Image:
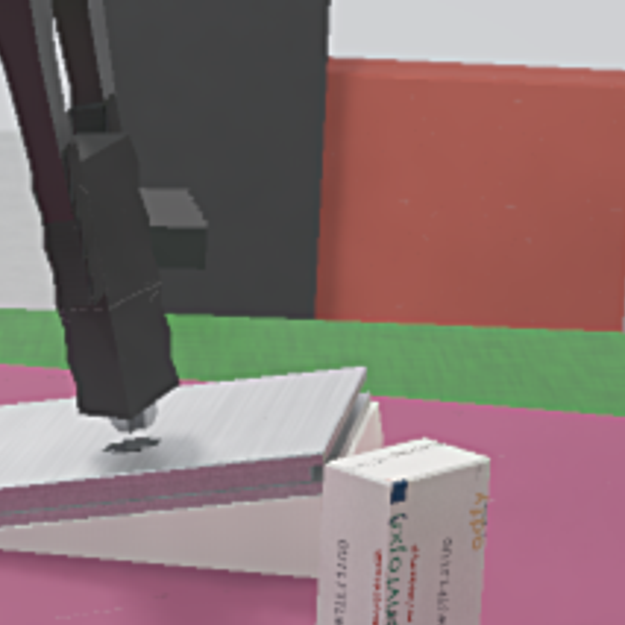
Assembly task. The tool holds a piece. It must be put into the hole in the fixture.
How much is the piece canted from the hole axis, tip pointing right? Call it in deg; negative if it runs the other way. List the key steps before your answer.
Tip at (134, 426)
50 mm back along its center line: (92, 210)
If it were straight, that would be at (98, 201)
The difference has a component of 7.9 px left
At about 4.71 px/mm, that's 7.9 / 4.71 = 1.7 mm
Its rear end leans asin(1.7 / 50) = 2° that way, so its tip points right
Answer: 2

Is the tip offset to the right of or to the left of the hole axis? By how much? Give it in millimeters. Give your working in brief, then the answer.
Tip at (134, 426), hole at (131, 445)
Gap along the axis ≈ 2.5 mm
Pushed straight in, it lands at (136, 437)
Its miss has a component of 6.3 px right
Scale that way ≈ 4.63 px/mm
Offset = 6.3 / 4.63 = 1.4 mm
Answer: Right, 1.4 mm

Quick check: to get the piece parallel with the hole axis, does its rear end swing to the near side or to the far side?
Far side

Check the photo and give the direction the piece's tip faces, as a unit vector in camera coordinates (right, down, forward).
[0.15, 0.93, 0.34]

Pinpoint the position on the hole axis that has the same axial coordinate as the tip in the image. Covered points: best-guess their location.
(129, 434)
